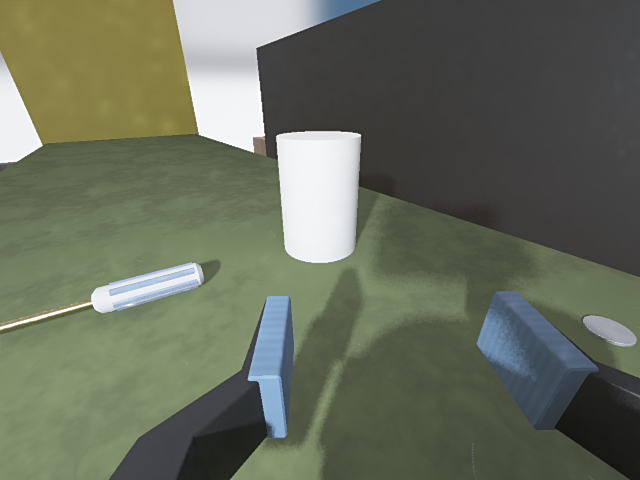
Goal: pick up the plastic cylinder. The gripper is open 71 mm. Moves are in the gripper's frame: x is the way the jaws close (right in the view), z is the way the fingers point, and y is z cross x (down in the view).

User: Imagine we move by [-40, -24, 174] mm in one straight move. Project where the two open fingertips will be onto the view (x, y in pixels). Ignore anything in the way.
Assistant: [260, 163] and [339, 162]

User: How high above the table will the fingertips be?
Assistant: 73 mm

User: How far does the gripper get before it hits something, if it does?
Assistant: About 143 mm
